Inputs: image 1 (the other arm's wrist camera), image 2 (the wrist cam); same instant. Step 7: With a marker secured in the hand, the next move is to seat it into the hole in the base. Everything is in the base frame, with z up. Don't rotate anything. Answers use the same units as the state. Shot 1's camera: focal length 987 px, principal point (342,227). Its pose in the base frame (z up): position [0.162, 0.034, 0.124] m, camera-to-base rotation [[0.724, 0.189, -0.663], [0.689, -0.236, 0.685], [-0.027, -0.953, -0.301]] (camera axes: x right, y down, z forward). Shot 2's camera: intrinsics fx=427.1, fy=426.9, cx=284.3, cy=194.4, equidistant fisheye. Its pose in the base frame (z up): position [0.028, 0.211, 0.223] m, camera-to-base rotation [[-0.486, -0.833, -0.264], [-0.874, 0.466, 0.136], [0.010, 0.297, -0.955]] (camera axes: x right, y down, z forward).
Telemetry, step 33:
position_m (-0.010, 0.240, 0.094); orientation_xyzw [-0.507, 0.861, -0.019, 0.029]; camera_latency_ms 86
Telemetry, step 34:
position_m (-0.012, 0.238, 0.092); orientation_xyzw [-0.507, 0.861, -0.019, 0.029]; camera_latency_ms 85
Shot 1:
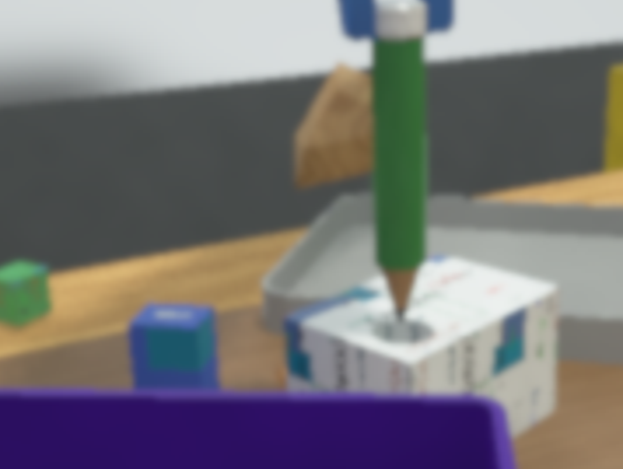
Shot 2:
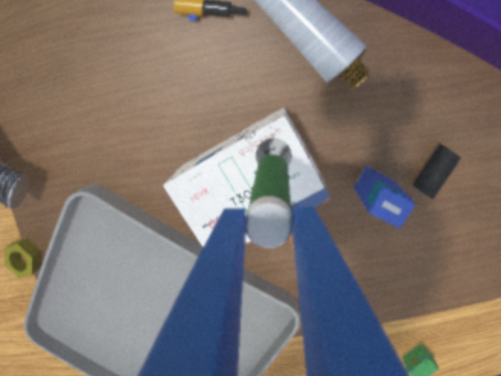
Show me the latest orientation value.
[-0.507, 0.861, -0.019, 0.029]
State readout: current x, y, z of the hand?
(-0.012, 0.238, 0.092)
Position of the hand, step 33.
(-0.010, 0.240, 0.094)
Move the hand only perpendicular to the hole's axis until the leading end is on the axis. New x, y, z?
(-0.010, 0.237, 0.092)
